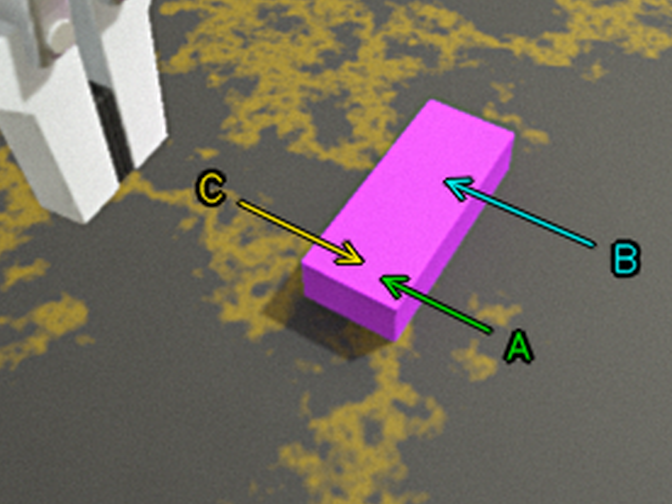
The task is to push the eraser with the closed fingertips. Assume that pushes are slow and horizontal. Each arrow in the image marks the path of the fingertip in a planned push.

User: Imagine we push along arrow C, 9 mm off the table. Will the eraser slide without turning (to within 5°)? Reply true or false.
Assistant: false

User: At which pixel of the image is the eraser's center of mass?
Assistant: [414, 211]

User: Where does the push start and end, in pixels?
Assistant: From [240, 202] to [359, 261]
